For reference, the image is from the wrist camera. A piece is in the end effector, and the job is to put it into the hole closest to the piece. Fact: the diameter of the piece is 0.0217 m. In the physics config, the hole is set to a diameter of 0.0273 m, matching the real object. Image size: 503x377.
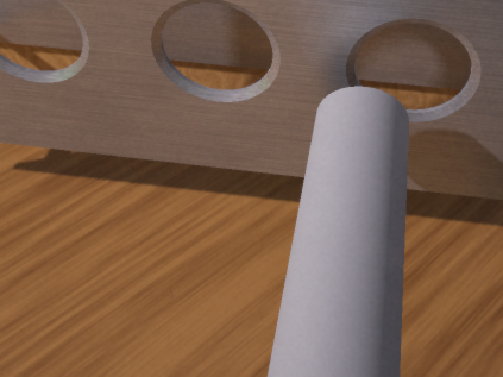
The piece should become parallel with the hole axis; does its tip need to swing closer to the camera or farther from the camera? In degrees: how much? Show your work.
If it were straight, the piece would be seen about 44° from end-on
It's seen about 46° from end-on
Its rear end leans 46 - 44 = 2° farther from the camera, so its tip points closer to the camera
Answer: farther, 2°
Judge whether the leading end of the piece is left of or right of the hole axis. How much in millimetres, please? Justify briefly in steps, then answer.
Tip at (362, 120), hole at (412, 73)
Gap along the axis ≈ 8.3 mm
Pushed straight in, it lands at (364, 96)
Its miss has a component of 47.1 px left
Scale that way ≈ 4.22 px/mm
Offset = 47.1 / 4.22 = 11.2 mm
Answer: left, 11.2 mm
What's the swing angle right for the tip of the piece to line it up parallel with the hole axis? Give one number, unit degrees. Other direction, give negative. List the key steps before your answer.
Tip at (362, 120)
50 mm back along its center line: (339, 327)
If it were straight, that would be at (345, 321)
The difference has a component of 6.0 px left
At about 5.75 px/mm, that's 6.0 / 5.75 = 1.0 mm
Its rear end leans asin(1.0 / 50) = 1° that way, so its tip points right
Answer: -1
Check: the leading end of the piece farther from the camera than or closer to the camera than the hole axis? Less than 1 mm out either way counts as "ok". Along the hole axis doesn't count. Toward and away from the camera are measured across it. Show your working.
Tip at (362, 120), hole at (412, 73)
Gap along the axis ≈ 8.3 mm
Pushed straight in, it lands at (364, 96)
Its miss has a component of 25.9 px farther from the camera
Scale that way ≈ 3.2 px/mm
Offset = 25.9 / 3.2 = 8.1 mm
Answer: farther
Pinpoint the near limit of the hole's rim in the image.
(415, 26)
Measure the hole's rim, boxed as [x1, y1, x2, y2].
[354, 25, 472, 116]
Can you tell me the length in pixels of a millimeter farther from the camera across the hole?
3.3
